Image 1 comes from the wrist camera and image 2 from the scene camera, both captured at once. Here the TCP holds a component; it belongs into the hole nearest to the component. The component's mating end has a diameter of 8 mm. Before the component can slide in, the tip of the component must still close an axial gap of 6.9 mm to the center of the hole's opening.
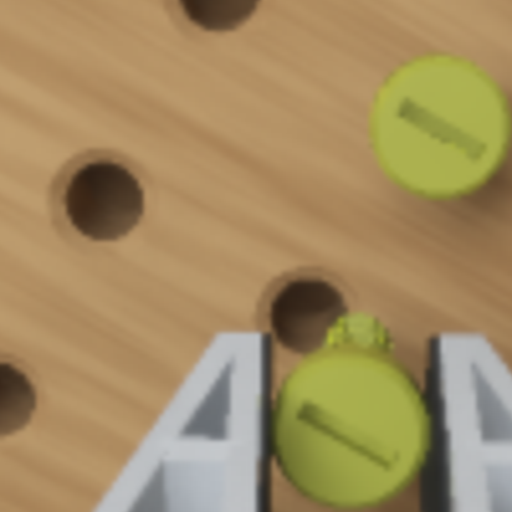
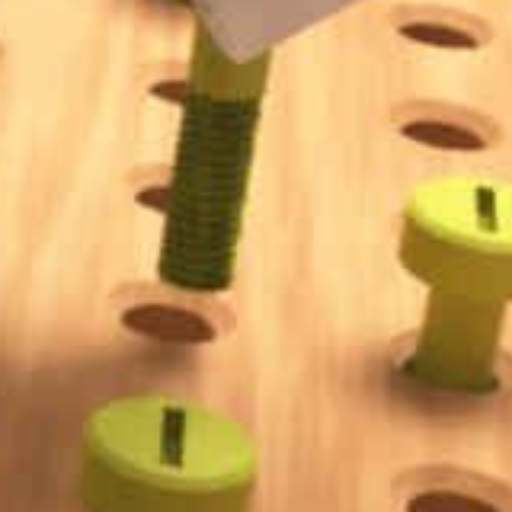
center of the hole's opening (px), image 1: [309, 320]
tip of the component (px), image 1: [358, 345]
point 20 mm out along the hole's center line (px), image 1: [310, 358]
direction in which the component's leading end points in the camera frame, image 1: [0.08, -0.27, 0.96]
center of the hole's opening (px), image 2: [170, 311]
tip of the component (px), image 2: [194, 279]
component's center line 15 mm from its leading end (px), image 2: [217, 140]
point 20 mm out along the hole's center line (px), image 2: [201, 134]
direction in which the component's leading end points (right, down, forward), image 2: [-0.08, 0.94, 0.33]
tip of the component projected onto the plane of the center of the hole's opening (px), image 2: [183, 340]
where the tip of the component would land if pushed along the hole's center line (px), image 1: [356, 332]
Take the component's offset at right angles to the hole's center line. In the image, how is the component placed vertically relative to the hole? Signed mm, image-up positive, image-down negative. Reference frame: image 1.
-2 mm
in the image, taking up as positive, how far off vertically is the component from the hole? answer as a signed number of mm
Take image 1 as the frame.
-2 mm
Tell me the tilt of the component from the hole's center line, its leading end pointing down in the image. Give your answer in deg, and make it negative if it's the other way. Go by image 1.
1
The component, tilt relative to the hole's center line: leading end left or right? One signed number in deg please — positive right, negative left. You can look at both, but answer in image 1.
3
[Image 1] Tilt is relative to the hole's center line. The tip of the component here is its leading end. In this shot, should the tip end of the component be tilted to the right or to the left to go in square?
It should be tilted to the left.
